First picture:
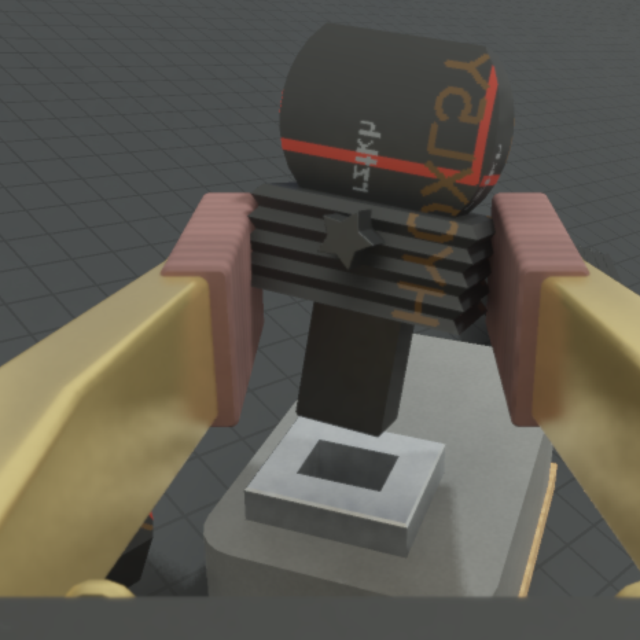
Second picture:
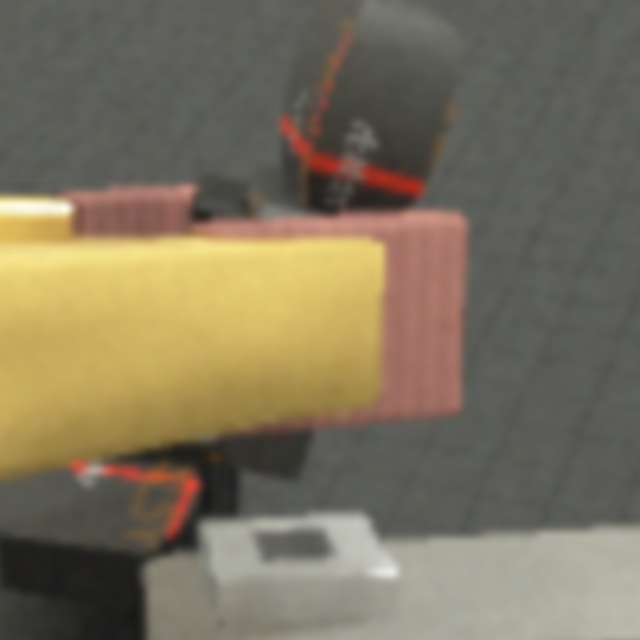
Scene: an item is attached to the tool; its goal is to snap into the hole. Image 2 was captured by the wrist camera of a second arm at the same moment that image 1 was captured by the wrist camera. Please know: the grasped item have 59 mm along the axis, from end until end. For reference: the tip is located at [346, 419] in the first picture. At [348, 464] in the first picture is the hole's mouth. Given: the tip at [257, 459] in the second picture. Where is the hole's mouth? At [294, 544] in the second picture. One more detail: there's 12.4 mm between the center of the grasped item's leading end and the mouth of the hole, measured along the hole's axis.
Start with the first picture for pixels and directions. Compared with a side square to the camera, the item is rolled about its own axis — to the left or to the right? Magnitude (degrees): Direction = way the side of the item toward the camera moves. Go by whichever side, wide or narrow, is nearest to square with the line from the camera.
15° left
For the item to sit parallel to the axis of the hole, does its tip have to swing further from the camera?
Yes
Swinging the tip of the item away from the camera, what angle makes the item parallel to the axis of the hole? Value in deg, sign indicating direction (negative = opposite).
15
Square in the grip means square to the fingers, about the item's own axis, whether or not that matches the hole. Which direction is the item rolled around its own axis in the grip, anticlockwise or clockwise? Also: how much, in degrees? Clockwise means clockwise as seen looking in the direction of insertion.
17° clockwise
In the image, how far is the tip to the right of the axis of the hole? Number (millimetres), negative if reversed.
0
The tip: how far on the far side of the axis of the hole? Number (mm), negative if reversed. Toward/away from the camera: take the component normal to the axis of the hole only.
-5
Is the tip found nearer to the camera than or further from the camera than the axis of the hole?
Nearer
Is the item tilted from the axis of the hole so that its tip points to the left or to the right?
Left
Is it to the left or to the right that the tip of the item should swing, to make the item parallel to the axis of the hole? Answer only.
Right
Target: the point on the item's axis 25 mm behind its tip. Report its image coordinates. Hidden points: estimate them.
[373, 264]
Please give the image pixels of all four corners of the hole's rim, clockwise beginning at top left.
[319, 439], [399, 455], [380, 492], [296, 473]
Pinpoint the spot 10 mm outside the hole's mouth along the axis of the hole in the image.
[348, 414]
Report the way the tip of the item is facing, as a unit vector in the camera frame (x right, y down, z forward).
[-0.17, 0.97, 0.16]
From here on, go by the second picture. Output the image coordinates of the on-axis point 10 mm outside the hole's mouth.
[293, 472]
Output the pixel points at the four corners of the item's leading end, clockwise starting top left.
[220, 436], [284, 452], [296, 483], [228, 466]
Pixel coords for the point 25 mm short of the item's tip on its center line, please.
[312, 276]
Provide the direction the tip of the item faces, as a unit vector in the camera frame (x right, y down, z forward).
[-0.25, 0.88, 0.39]
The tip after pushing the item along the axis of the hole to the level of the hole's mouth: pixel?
[259, 549]
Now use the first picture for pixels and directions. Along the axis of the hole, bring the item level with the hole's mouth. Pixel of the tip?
[346, 483]
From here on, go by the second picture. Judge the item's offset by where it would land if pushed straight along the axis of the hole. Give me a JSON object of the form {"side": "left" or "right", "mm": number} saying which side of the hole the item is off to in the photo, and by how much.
{"side": "left", "mm": 5}
